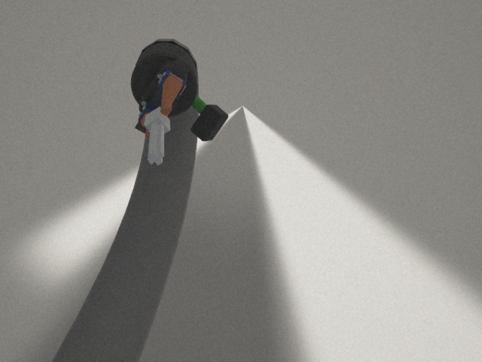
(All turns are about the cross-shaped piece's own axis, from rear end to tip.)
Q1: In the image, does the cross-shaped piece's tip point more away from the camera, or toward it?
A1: Toward
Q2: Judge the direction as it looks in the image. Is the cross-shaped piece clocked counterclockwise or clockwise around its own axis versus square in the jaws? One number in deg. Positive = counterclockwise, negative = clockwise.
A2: -26
